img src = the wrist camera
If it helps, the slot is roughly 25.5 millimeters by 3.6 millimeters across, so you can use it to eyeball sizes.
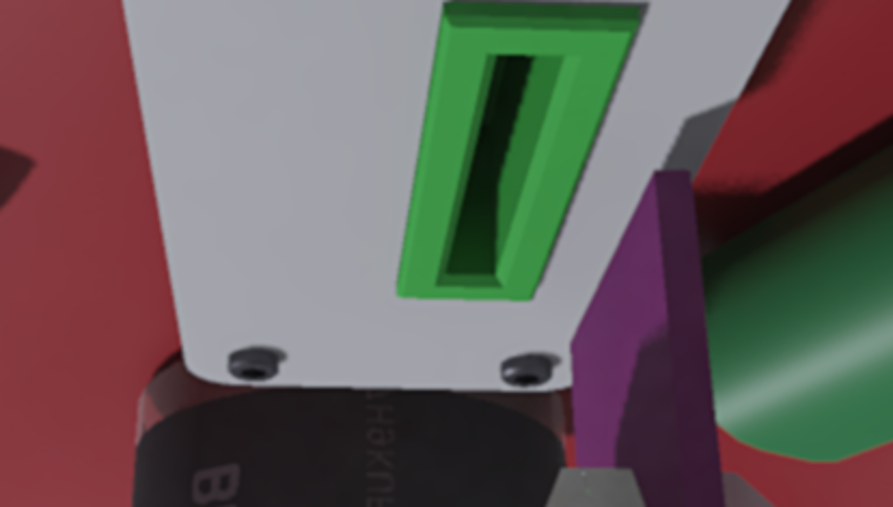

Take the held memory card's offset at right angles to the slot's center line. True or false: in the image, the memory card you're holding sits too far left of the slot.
False

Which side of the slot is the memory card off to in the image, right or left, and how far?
Right, 7 mm

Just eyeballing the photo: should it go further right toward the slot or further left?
It should go further left.

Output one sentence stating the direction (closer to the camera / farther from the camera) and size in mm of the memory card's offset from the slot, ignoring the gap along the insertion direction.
The memory card is 9 mm farther from the camera.

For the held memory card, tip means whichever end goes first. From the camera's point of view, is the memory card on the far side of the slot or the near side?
The far side

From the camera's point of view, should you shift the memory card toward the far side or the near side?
The near side
